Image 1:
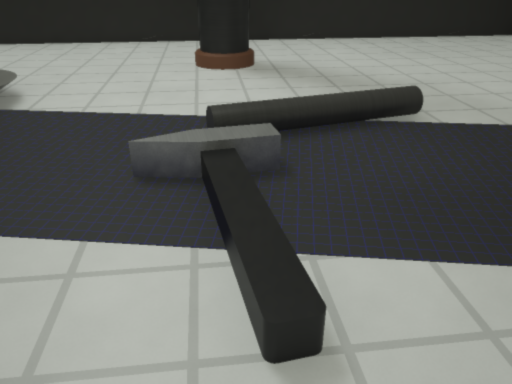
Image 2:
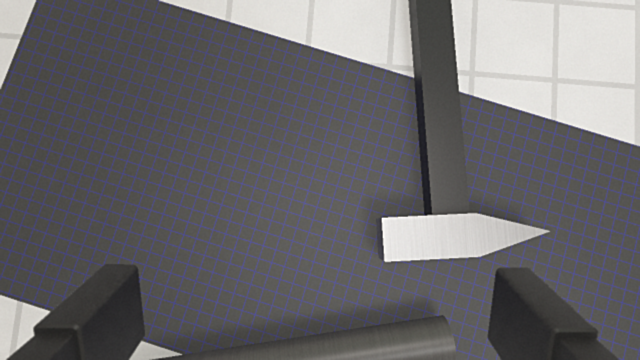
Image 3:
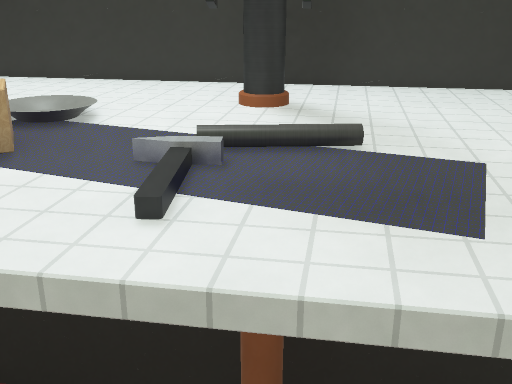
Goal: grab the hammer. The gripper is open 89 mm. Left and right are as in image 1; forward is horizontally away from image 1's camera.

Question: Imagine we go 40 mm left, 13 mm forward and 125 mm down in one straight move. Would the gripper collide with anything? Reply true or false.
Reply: false
